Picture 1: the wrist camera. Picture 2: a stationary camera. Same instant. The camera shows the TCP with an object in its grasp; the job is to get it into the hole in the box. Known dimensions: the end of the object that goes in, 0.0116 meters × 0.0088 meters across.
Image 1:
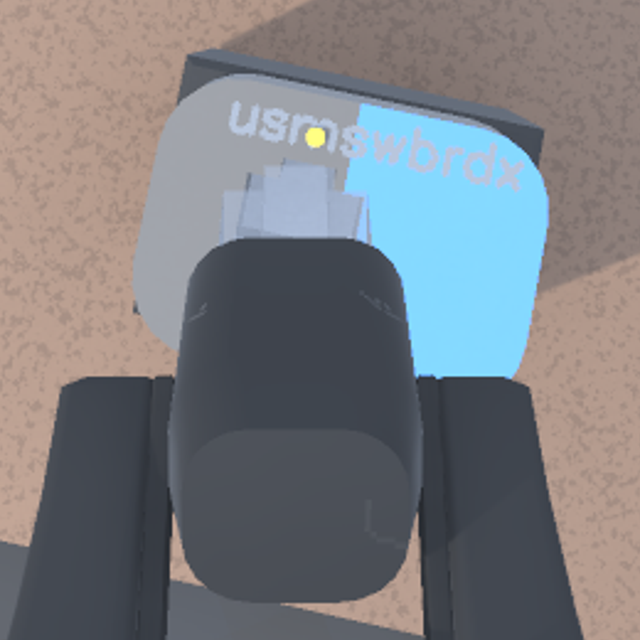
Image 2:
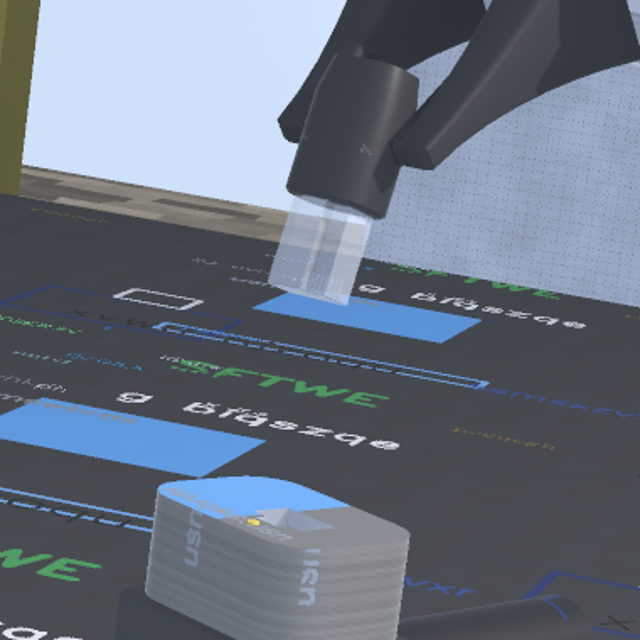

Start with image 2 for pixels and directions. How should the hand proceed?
Swing the object's tail end 10 degrees to the left and 15 degrees toward the viewer, pivoting on its tip. Twist it 11 degrees clockwise, as seen from its tail end. Move the object 2.7 mm to the right and 2.8 mm away from the viewer. Then push it straight in.
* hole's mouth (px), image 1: (299, 220)
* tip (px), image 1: (295, 228)
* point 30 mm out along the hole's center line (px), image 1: (291, 263)
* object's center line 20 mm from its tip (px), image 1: (295, 354)
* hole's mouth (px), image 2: (294, 519)
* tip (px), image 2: (306, 294)
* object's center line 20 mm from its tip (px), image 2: (343, 176)
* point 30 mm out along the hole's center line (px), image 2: (318, 339)
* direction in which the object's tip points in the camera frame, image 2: [-0.28, 0.95, -0.13]
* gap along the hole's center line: 37.6 mm
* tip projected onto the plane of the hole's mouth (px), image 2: (277, 521)
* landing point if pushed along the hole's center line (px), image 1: (303, 182)
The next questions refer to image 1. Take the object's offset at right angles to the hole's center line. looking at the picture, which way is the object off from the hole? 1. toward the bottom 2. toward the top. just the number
2
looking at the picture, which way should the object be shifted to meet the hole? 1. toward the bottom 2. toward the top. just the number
1
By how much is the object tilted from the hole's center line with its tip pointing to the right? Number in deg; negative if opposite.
-1
